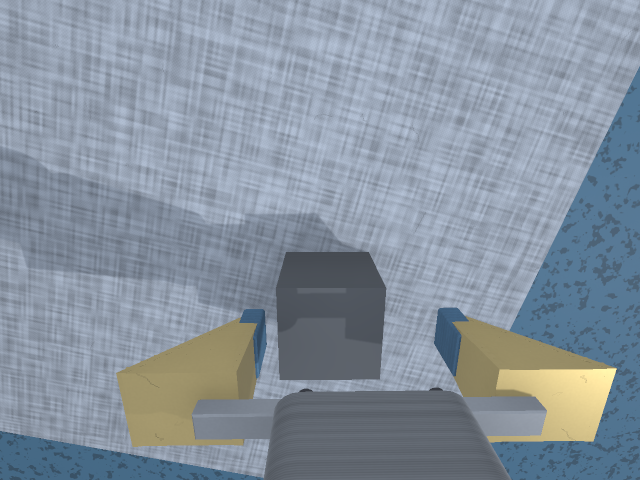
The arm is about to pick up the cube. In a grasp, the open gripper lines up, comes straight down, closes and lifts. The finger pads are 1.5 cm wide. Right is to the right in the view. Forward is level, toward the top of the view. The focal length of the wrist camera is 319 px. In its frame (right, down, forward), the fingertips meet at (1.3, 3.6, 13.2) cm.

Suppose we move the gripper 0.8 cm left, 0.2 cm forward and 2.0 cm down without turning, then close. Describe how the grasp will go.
It's held firmly, and lifts cleanly.

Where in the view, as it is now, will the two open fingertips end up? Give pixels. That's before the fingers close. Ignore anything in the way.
(254, 300) and (403, 299)

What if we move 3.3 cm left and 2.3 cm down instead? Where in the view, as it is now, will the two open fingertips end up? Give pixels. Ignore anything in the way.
(204, 302) and (350, 301)

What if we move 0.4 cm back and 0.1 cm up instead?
(266, 338) and (435, 336)
